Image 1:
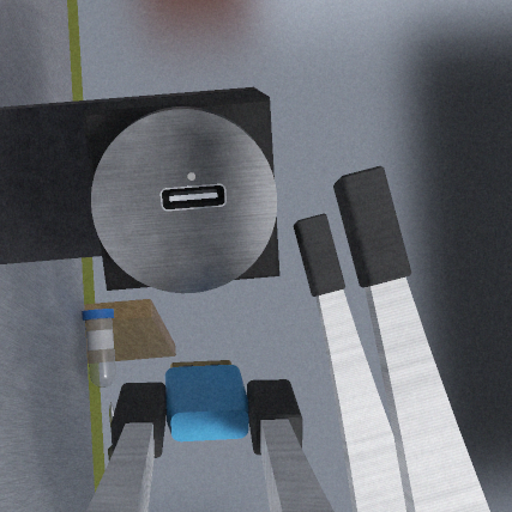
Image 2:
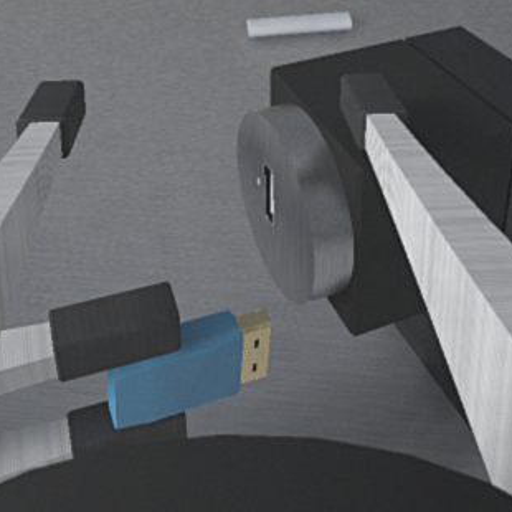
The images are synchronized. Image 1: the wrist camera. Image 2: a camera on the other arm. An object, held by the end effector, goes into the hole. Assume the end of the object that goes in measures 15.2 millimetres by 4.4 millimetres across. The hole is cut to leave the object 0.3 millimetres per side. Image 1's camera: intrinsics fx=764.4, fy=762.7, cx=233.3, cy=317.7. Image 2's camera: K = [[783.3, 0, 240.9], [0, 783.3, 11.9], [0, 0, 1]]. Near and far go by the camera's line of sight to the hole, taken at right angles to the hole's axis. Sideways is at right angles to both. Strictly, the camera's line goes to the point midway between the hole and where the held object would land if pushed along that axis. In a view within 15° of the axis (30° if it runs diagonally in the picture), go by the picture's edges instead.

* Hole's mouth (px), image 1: (193,197)
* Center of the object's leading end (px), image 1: (201,369)
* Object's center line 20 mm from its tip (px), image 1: (206,403)
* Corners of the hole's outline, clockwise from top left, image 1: (161,189), (223,184), (225,204), (163,209)
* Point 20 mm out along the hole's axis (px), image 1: (193,213)
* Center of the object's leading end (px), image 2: (265,342)
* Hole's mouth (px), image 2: (268,194)
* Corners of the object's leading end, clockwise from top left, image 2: (263,306), (272,324), (267,377), (258,359)
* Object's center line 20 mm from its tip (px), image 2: (167,371)
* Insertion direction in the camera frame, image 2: [0.93, -0.18, 0.32]
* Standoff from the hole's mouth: 17.9 mm
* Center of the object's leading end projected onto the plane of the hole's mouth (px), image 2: (346,314)
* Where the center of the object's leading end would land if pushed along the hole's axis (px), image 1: (200,343)

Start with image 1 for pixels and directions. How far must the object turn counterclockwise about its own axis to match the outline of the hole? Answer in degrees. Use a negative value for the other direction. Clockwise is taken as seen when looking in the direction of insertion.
+4

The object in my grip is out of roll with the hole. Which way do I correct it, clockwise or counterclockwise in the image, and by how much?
Counterclockwise, by 4°.

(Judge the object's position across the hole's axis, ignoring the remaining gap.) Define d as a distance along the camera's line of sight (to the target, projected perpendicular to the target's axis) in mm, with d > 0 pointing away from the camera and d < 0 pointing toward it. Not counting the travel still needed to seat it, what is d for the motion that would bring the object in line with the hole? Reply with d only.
-39.6

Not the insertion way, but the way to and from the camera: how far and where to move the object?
39.6 mm closer to the camera

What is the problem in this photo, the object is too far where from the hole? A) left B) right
B

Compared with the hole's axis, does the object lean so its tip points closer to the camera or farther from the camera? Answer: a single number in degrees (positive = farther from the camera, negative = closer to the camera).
0

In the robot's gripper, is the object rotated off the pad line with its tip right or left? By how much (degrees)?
3 deg left
